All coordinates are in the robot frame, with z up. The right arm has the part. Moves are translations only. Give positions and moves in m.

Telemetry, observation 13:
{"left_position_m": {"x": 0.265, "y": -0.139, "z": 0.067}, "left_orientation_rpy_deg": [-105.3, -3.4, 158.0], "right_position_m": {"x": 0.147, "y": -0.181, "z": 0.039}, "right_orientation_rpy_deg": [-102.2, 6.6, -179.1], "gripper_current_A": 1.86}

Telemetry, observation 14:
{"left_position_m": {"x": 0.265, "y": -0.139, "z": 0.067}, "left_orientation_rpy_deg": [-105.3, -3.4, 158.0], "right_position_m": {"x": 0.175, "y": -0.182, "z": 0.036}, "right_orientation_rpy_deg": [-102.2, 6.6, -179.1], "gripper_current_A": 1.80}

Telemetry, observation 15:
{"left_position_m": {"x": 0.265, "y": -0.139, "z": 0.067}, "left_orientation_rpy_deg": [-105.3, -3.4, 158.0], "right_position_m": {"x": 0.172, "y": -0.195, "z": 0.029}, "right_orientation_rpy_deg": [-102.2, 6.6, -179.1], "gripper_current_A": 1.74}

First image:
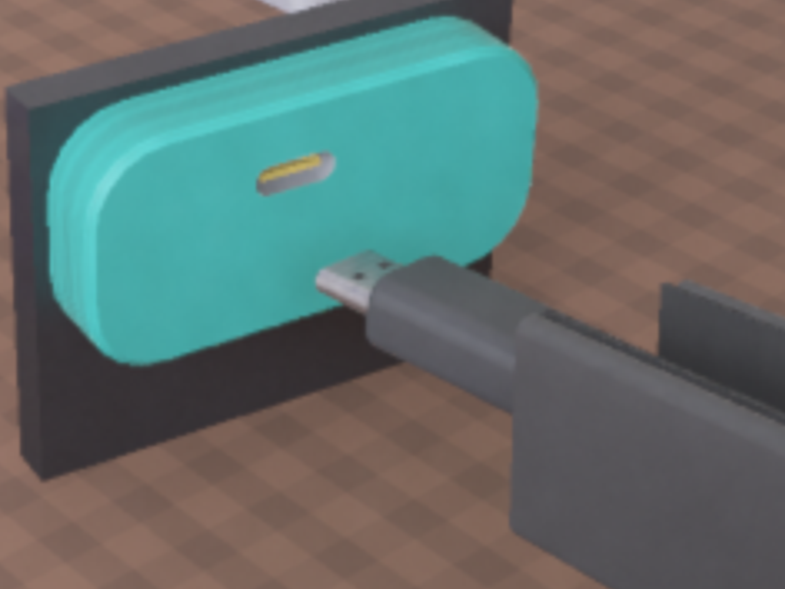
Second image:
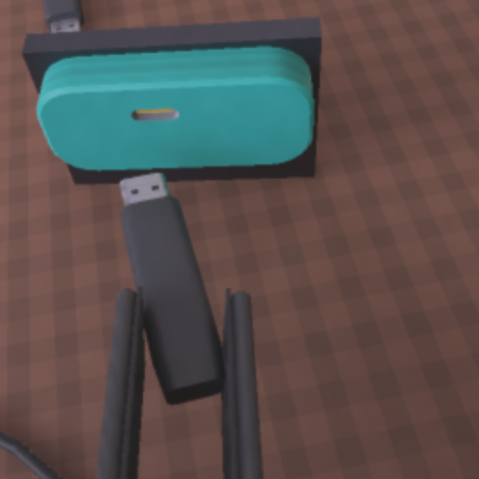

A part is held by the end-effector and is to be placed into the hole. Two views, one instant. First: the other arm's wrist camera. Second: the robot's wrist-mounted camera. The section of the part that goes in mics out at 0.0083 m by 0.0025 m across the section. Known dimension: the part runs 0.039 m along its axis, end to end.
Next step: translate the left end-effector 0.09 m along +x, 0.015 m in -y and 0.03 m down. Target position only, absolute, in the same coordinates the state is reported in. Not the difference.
{"x": 0.355, "y": -0.154, "z": 0.037}
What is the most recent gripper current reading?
1.74 A
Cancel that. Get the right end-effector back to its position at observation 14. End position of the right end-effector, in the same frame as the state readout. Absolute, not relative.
{"x": 0.175, "y": -0.182, "z": 0.036}
